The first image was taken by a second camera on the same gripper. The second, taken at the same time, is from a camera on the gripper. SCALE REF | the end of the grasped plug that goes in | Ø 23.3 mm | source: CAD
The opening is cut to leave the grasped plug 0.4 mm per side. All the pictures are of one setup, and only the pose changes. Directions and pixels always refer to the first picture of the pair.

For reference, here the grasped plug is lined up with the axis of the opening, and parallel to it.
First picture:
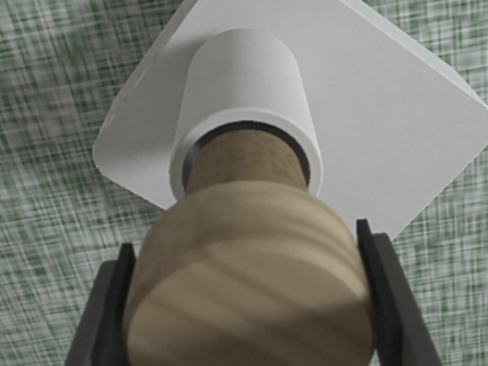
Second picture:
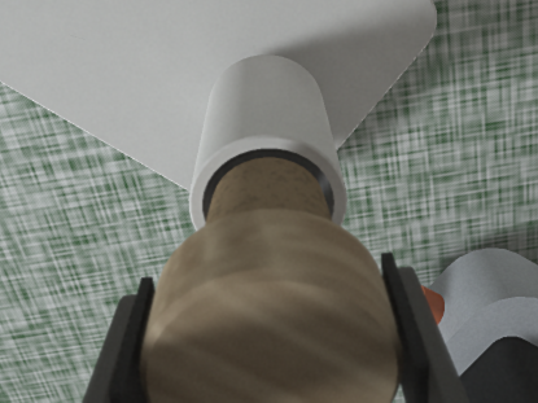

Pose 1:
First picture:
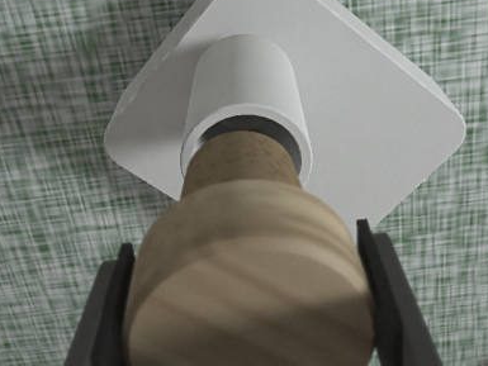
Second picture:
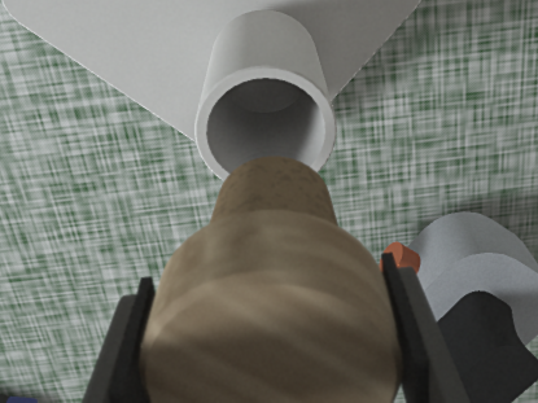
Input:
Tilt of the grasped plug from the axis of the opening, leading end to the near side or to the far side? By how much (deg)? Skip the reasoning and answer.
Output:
Far side, 0.8°

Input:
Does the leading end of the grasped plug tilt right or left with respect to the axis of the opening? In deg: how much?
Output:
Left, 2.0°
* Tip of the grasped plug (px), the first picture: (240, 179)
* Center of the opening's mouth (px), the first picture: (246, 163)
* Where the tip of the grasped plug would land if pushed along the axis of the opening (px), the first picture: (240, 136)

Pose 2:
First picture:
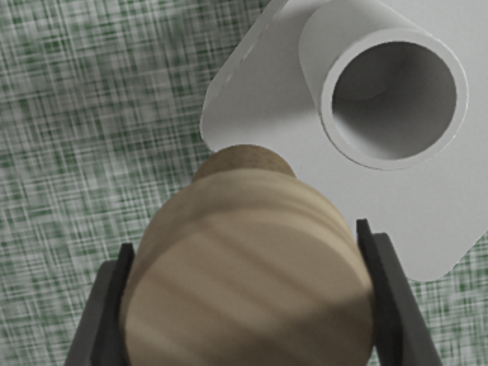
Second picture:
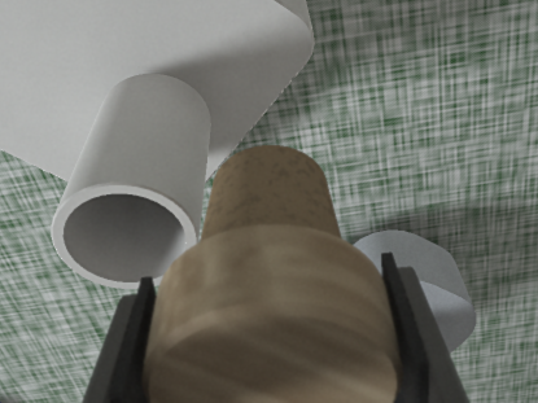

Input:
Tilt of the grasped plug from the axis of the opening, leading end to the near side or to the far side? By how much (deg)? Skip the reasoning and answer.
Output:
Far side, 1.4°

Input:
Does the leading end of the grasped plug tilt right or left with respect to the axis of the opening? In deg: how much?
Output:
Left, 1.6°
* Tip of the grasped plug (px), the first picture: (244, 195)
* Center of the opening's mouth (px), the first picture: (394, 102)
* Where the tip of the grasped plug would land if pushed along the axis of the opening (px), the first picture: (244, 182)
